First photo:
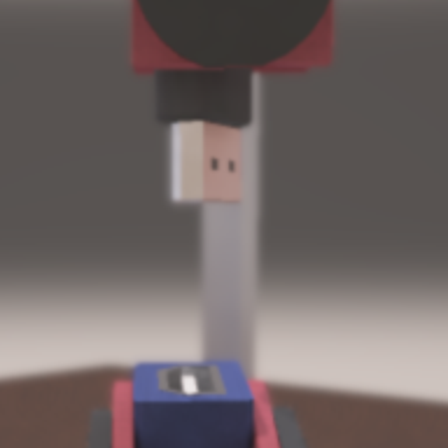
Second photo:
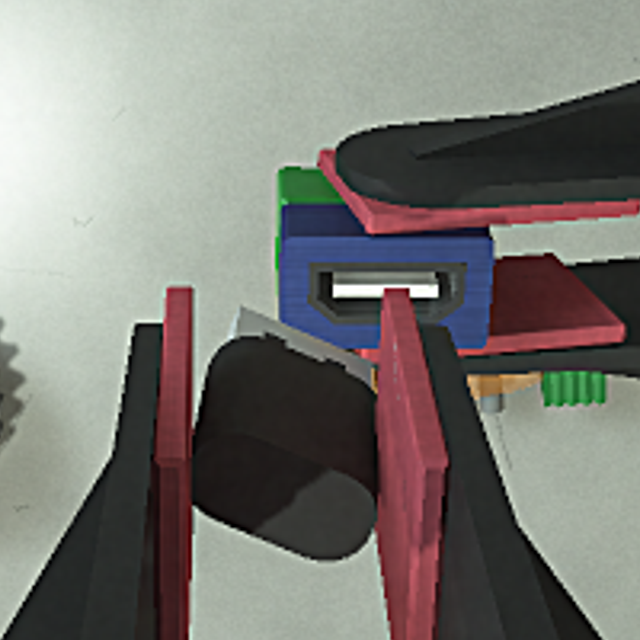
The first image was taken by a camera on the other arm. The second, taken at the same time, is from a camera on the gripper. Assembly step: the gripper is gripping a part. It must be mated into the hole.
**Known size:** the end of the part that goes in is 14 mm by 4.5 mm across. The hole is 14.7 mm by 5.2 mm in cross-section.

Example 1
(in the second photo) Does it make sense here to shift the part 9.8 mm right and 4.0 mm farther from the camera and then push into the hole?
Not yet. Tilt the part's back end 4.7° right, pivoting on its tip. Twist it 22.8° counterclockwise, as seen from its back end. Then make that move, and guide it straight in.
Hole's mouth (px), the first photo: [189, 379]
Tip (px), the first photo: [205, 202]
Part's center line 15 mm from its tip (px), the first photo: [204, 71]
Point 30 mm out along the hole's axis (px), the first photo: [188, 108]
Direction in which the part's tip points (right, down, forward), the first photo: [0.01, 0.98, 0.19]
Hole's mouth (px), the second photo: [386, 294]
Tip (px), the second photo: [297, 351]
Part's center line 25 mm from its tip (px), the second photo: [283, 479]
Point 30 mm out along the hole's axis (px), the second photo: [413, 425]
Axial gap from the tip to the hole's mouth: 19.3 mm
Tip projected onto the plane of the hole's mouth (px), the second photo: [290, 273]
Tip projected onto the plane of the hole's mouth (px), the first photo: [205, 362]
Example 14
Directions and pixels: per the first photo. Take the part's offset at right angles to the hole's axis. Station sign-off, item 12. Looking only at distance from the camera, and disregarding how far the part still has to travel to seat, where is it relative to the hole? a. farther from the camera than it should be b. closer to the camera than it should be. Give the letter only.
a
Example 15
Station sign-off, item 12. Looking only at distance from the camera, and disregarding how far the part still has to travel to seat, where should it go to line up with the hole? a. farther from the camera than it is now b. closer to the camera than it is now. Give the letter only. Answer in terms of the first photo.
b
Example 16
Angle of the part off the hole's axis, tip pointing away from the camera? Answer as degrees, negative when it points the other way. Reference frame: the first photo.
-4.8
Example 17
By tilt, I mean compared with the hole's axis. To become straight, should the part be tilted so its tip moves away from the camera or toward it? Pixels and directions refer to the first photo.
It should be tilted so its tip moves away from the camera.
